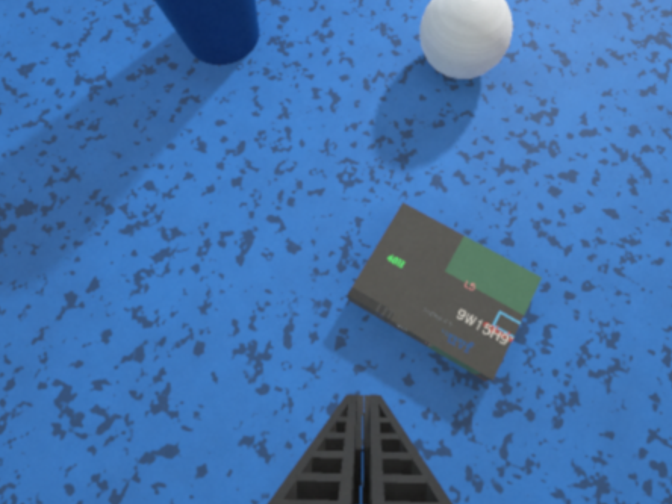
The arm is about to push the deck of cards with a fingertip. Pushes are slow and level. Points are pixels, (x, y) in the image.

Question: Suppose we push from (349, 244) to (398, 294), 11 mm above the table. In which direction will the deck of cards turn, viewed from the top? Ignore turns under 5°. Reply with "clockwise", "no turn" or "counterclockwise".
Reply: counterclockwise
